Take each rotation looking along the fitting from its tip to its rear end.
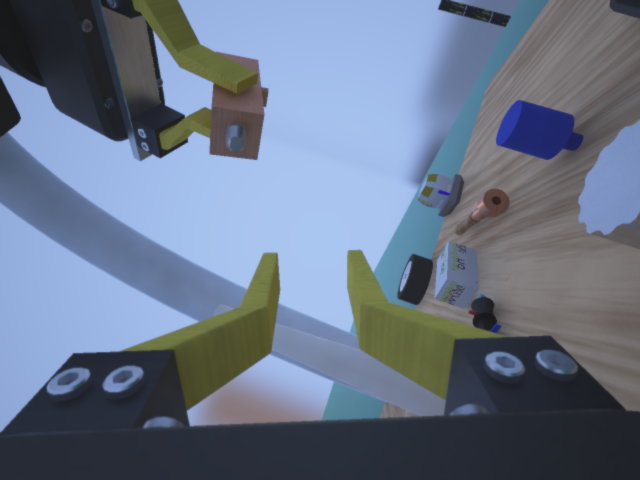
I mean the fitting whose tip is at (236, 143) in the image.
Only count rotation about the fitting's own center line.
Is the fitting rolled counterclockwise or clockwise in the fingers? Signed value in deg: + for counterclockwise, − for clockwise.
-5.8
